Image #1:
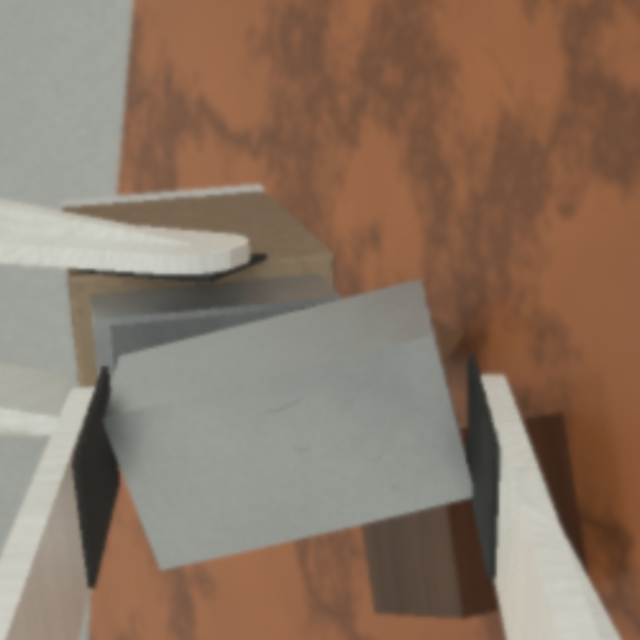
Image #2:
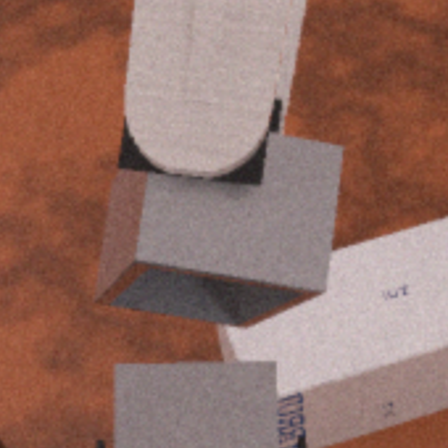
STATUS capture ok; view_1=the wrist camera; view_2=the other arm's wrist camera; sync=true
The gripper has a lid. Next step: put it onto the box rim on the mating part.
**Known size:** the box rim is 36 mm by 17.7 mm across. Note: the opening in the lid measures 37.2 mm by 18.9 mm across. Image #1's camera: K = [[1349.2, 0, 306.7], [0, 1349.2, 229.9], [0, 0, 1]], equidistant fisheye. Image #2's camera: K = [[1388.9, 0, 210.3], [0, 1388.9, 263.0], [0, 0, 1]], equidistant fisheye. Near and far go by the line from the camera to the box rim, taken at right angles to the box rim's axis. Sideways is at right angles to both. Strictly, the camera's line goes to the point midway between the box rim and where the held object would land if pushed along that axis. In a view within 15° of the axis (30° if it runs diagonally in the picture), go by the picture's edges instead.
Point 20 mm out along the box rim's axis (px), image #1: (244, 408)
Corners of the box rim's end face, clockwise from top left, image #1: (94, 319), (341, 296), (346, 411), (105, 436)
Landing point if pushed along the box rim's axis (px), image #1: (270, 359)
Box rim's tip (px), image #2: (200, 407)
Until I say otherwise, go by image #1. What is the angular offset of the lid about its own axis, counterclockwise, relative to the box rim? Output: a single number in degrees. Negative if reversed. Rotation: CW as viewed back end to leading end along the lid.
14
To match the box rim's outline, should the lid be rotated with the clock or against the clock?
with
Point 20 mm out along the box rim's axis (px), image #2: (199, 255)
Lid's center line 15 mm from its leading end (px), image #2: (213, 188)
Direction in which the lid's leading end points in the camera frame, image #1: [0.00, -0.34, 0.94]
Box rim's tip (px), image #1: (223, 367)
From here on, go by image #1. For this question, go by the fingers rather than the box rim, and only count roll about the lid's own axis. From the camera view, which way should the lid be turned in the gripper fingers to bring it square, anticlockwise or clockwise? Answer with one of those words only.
clockwise
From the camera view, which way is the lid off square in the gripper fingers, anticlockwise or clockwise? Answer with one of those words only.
anticlockwise
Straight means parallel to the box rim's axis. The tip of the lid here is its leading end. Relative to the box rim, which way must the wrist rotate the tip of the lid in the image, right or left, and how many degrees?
Left, 14 degrees
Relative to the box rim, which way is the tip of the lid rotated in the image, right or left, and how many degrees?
Right, 14 degrees
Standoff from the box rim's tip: 17 mm
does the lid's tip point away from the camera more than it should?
no
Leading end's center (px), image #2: (198, 299)
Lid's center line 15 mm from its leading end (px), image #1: (290, 446)
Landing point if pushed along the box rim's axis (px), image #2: (199, 423)
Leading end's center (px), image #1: (291, 392)
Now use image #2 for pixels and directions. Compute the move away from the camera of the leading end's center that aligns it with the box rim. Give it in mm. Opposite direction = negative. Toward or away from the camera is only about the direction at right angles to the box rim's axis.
-7
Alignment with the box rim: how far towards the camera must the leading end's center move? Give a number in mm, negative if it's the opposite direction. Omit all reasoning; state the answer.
7
